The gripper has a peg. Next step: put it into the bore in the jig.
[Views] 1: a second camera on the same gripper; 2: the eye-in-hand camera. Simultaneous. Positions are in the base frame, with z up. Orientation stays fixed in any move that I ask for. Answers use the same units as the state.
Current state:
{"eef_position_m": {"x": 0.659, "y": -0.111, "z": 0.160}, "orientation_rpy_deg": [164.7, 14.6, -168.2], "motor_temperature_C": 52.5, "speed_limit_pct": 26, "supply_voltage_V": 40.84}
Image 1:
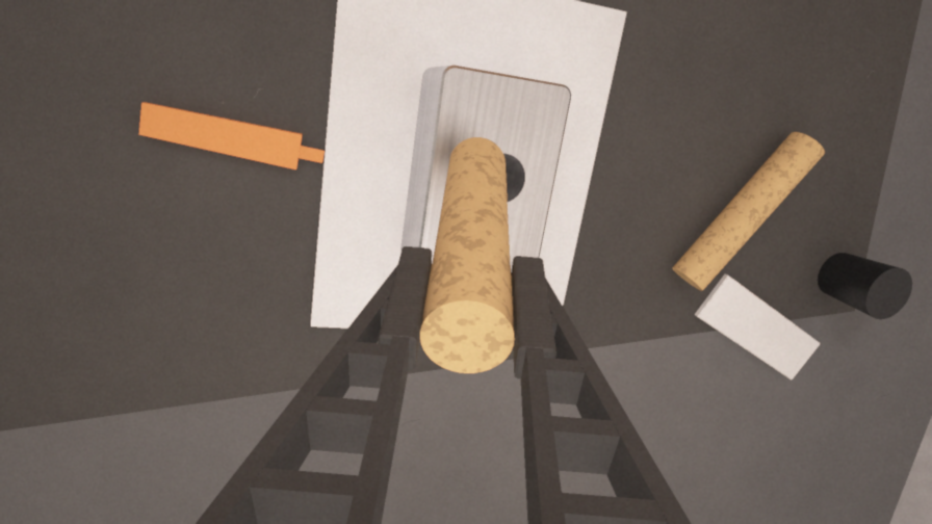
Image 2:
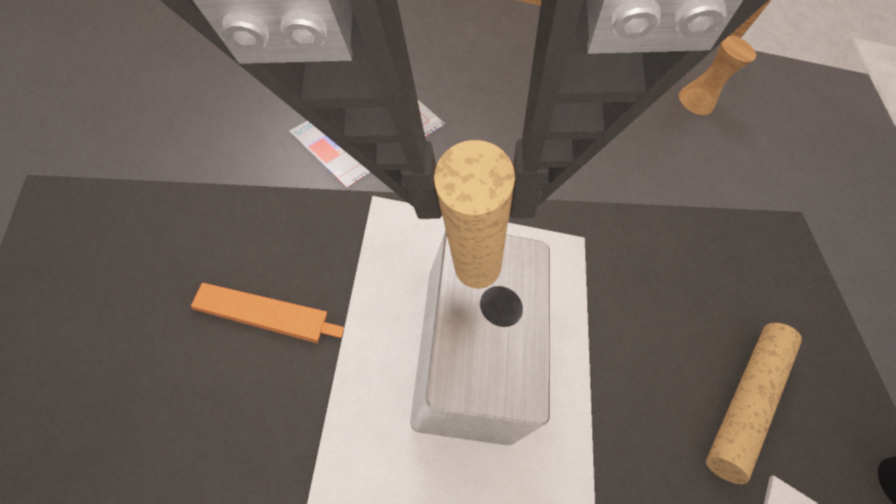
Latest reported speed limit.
26%
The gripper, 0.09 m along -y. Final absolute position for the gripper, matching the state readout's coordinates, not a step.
{"x": 0.659, "y": -0.201, "z": 0.160}
